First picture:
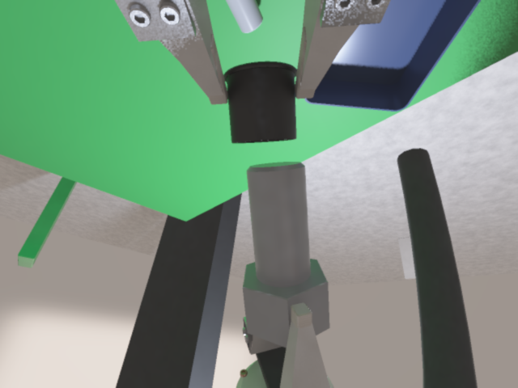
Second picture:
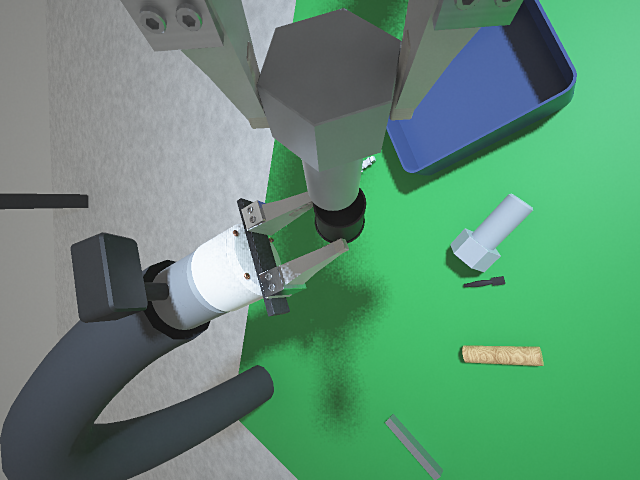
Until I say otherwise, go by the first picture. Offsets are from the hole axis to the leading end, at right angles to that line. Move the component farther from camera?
Yes
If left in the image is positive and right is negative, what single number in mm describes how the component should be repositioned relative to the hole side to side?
+5.1 mm
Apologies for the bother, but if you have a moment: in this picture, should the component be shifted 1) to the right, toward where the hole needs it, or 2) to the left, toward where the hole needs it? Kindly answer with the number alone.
2
